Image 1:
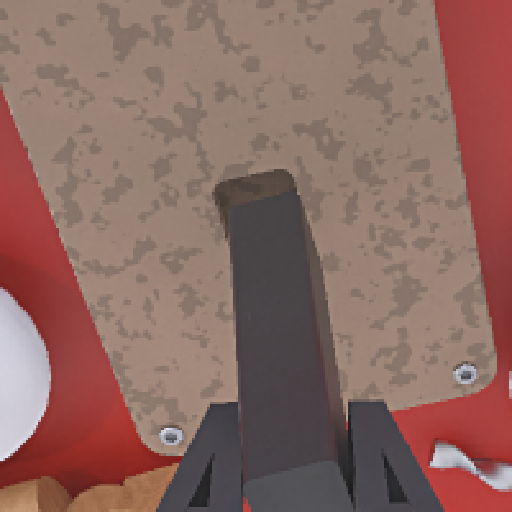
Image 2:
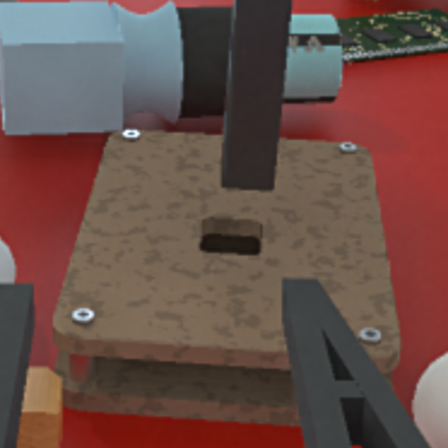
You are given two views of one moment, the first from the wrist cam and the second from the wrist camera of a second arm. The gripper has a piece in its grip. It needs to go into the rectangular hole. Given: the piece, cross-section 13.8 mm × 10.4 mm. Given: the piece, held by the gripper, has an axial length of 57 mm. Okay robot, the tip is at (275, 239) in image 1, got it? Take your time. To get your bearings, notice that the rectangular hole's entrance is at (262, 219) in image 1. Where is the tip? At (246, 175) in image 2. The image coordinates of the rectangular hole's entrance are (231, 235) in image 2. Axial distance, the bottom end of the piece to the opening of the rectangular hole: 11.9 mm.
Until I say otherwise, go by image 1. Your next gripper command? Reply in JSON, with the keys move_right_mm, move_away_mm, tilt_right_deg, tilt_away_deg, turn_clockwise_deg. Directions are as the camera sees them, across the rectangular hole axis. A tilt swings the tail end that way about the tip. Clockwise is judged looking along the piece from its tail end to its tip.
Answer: {"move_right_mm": -1.7, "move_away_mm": 3.7, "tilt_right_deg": -1, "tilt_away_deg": 0, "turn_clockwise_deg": 2}
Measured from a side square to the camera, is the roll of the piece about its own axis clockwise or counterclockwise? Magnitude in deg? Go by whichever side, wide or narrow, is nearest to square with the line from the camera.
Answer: 10.8 degrees counterclockwise
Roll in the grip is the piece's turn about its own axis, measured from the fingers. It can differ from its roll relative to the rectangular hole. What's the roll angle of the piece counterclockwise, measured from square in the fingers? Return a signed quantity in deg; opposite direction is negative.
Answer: 14.7
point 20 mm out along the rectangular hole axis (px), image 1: (266, 293)
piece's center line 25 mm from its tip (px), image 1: (286, 341)
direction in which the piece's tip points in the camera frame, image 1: [-0.07, -0.57, 0.82]
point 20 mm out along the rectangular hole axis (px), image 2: (236, 143)
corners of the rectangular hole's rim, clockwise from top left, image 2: (202, 216), (262, 220), (261, 256), (198, 252)
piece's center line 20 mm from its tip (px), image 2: (255, 80)
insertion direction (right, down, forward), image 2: [-0.03, 0.90, 0.44]
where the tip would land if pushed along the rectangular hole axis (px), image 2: (243, 229)
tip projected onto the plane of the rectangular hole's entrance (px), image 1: (272, 197)
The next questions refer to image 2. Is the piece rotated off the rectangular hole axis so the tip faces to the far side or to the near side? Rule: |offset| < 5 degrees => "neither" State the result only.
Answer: neither
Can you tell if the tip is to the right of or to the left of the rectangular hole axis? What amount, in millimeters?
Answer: 2.4 mm right
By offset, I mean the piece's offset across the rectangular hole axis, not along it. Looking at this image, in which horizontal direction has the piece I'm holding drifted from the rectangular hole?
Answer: To the right.
